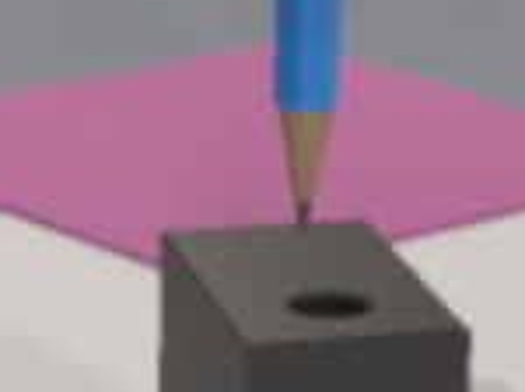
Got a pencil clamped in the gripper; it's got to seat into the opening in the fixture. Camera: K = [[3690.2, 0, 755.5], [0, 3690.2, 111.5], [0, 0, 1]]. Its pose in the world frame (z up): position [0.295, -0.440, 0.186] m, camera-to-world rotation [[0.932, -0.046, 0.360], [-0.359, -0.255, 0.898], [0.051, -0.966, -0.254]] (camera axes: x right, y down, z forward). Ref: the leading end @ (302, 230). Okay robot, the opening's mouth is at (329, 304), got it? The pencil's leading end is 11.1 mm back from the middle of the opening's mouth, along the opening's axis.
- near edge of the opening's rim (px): (329, 317)
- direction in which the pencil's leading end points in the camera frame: [-0.06, 0.96, 0.26]
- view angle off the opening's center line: 72 degrees
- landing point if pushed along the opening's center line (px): (301, 310)
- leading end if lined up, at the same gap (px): (331, 225)

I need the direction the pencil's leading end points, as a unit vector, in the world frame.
[0.00, 0.01, -1.00]

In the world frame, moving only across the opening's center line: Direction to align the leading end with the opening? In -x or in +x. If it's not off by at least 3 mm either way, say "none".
+x

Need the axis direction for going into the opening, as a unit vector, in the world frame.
[0.00, 0.00, -1.00]

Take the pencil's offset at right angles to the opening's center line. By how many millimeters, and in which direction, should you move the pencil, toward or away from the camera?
2 mm away from the camera

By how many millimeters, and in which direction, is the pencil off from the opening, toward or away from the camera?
2 mm toward the camera
